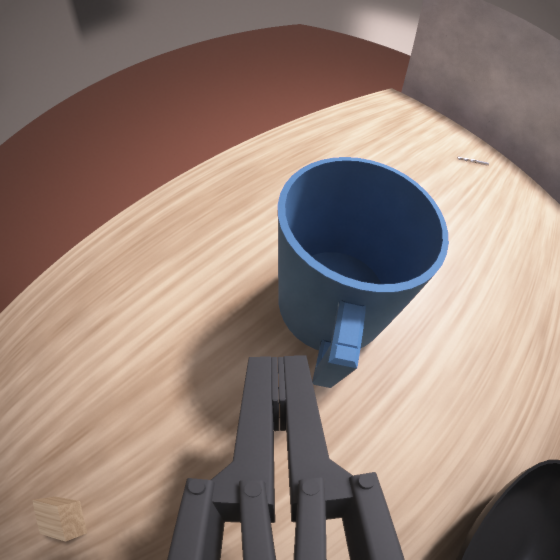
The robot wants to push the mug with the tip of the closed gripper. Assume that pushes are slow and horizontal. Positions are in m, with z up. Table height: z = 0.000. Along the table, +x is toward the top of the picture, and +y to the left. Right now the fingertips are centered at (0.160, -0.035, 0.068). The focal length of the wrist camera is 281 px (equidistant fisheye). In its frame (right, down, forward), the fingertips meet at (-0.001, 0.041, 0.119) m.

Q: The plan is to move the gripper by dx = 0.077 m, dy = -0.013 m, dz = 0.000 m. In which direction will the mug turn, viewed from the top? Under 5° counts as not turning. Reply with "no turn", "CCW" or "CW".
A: CW

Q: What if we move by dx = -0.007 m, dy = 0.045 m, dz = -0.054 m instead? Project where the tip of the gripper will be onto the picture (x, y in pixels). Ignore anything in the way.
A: (206, 396)

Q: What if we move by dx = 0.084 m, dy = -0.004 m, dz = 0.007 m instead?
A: (285, 215)

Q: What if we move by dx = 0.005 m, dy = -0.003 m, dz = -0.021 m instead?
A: (283, 370)

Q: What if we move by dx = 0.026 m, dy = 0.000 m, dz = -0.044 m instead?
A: (278, 345)

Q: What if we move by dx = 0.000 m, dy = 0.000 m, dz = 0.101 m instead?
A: (277, 203)

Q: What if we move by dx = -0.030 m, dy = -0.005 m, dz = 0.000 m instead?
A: (290, 442)

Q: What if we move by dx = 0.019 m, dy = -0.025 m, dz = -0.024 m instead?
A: (323, 346)

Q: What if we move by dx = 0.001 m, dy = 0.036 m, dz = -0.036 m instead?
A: (214, 380)
